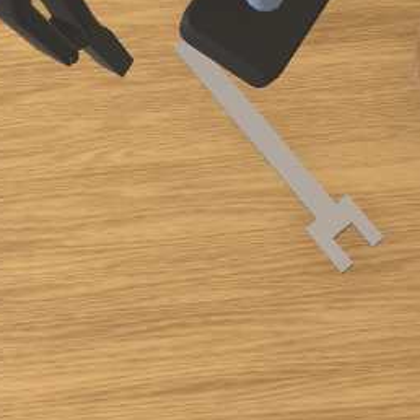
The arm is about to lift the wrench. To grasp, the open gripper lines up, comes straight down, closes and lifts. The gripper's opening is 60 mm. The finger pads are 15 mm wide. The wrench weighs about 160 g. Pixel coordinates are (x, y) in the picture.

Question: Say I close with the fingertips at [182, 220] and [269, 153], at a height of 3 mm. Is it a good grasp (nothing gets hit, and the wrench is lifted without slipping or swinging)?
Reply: No.
